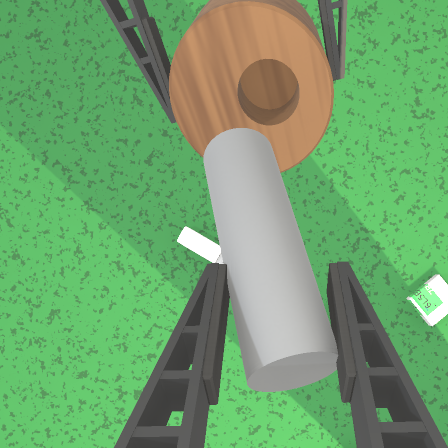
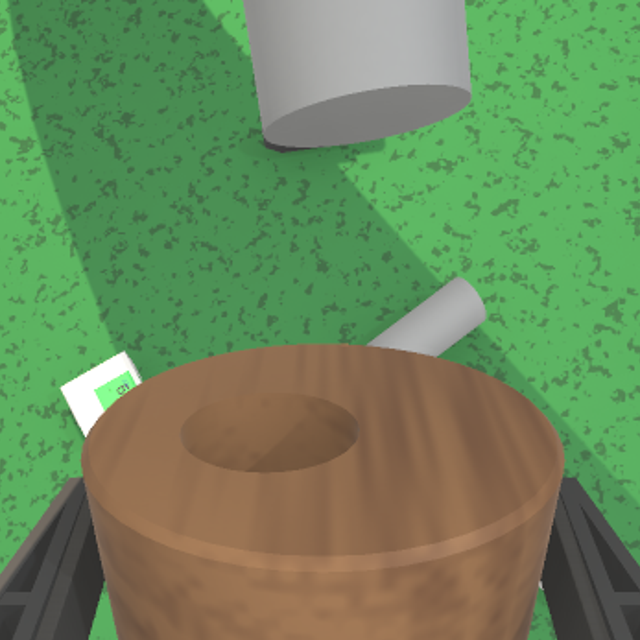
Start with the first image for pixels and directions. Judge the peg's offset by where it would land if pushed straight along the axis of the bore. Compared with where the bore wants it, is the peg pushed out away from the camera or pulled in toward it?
Pushed out
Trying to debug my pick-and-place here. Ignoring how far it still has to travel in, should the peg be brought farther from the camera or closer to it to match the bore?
Closer
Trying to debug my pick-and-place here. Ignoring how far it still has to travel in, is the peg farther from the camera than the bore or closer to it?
Farther
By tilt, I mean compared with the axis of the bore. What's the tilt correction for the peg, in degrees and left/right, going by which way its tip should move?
14.2° right
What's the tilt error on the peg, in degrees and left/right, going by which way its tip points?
14.2° left
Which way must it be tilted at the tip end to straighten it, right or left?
right
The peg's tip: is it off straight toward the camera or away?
Toward, by 13.6°.
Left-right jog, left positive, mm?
-7.8 mm
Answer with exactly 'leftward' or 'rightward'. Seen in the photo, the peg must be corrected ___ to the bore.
rightward
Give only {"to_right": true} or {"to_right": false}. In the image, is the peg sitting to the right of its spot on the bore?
{"to_right": false}
